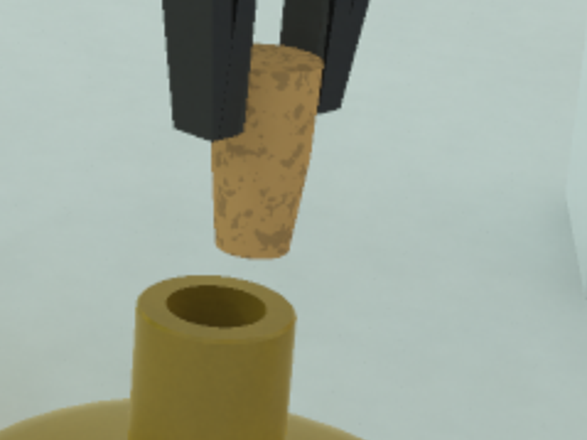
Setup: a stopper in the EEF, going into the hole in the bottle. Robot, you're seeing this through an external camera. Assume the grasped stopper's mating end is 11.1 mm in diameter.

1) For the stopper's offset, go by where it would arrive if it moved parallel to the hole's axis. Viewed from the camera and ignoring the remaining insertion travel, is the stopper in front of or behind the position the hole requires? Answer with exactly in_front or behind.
in_front
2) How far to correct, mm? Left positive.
3.5 mm
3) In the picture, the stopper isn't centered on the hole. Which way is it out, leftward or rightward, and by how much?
Rightward, 3.5 mm
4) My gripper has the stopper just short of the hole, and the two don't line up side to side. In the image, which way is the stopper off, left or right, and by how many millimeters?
Right, 3.5 mm
